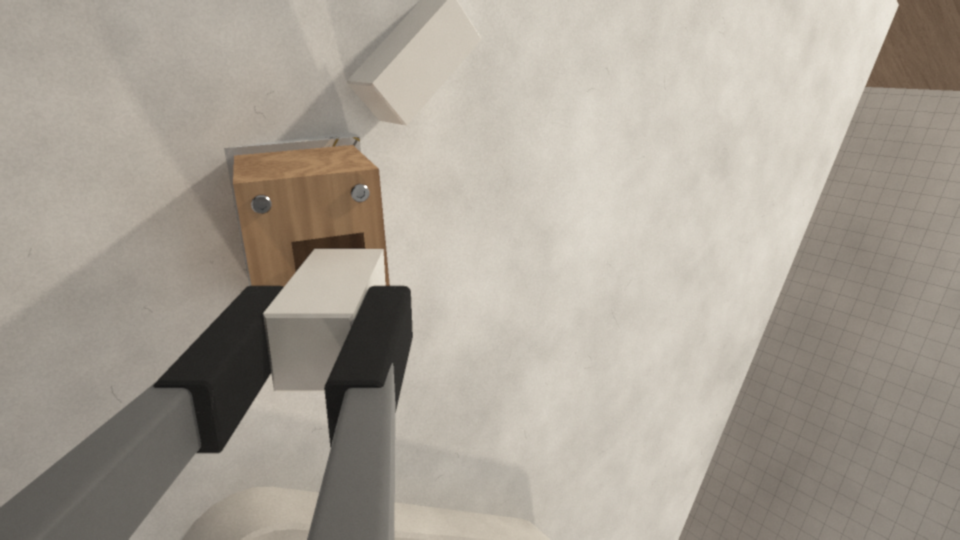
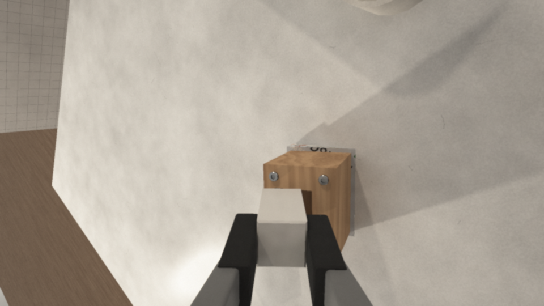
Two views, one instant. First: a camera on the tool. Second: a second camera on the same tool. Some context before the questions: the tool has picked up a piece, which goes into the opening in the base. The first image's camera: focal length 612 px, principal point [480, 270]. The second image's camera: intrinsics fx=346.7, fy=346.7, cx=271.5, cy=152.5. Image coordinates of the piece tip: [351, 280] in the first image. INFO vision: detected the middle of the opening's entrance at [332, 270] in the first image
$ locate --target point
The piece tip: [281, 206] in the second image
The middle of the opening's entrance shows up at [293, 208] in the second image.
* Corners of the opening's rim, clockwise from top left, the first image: [291, 241], [363, 232], [370, 296], [301, 308]
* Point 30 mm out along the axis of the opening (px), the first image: [351, 315]
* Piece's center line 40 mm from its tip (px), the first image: [311, 354]
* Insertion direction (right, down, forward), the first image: [-0.35, -0.33, 0.88]
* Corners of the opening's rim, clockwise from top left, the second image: [274, 187], [311, 190], [312, 229], [275, 224]
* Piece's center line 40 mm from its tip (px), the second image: [281, 245]
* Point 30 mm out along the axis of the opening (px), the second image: [268, 232]
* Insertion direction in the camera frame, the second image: [0.37, -0.17, 0.91]
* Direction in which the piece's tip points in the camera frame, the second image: [0.03, -0.18, 0.98]
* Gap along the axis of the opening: 4.4 mm
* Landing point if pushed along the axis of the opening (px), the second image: [284, 203]
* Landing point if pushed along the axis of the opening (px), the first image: [349, 274]

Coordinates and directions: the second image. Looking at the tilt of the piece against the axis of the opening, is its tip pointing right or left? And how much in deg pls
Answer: Left, 20°

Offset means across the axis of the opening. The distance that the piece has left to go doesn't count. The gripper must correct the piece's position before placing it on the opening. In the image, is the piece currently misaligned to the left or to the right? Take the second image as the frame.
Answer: To the left

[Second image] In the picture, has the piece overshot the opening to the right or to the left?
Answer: It has overshot to the left.

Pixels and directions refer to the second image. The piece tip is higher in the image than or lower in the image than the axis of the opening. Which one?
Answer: Higher

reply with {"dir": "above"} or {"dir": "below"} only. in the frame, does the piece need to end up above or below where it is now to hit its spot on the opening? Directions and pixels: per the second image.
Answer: {"dir": "below"}
